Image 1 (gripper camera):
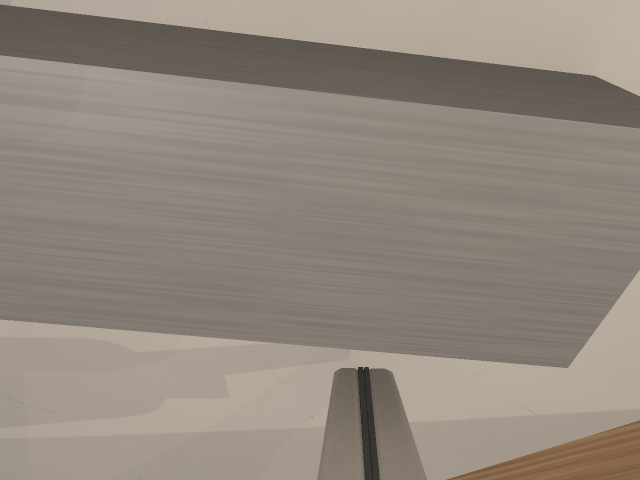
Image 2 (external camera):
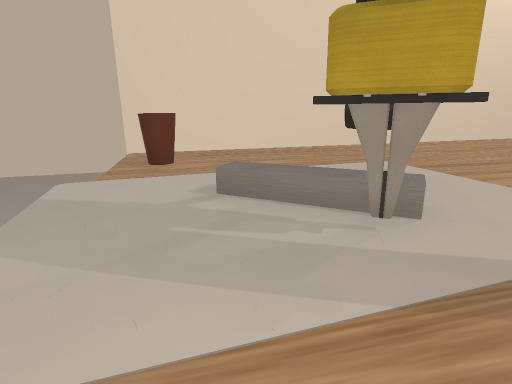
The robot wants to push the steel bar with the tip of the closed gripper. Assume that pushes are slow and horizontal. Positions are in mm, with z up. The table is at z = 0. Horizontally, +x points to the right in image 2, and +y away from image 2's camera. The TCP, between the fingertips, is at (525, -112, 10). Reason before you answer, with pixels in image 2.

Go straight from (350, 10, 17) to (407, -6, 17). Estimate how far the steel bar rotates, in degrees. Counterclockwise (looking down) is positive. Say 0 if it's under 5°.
Center of mass: (310, 184)
Path: (191, 178) to (239, 180)
The line of the push goes through the center of mass.
That leaves almost no lever to turn it.
Answer: 0
